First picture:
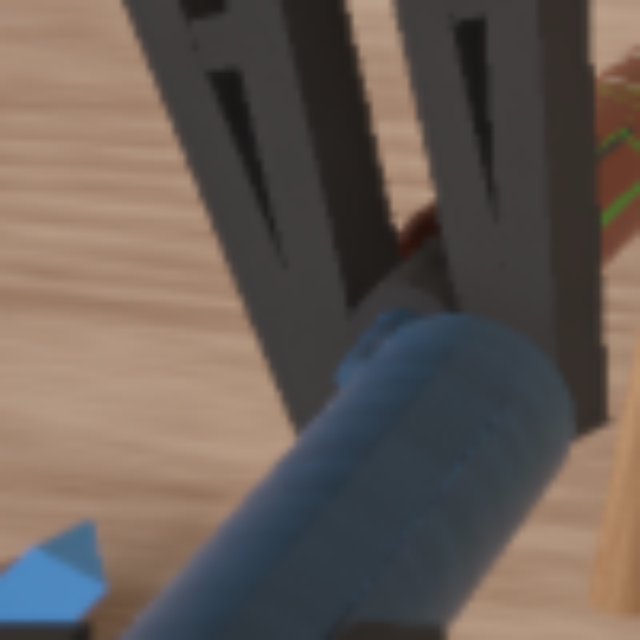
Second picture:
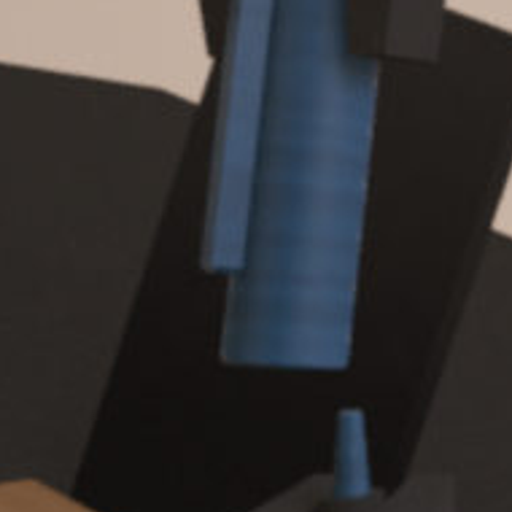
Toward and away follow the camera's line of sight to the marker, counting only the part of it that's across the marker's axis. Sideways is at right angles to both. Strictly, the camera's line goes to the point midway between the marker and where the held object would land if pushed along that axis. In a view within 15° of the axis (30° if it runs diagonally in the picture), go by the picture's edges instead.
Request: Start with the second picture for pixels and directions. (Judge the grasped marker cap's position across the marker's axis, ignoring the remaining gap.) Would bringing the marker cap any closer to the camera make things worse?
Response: No
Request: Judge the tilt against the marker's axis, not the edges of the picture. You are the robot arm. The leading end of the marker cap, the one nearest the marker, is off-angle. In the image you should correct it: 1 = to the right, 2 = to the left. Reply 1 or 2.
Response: 1
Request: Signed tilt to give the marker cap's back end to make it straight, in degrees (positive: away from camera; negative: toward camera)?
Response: -4.7°
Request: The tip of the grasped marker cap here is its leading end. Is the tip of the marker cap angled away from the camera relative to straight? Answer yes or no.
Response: no
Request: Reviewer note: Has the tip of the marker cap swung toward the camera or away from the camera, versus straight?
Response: The tip has swung 4.7° toward the camera.
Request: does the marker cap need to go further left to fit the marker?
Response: no
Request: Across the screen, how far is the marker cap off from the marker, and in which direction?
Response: 5.3 mm to the left
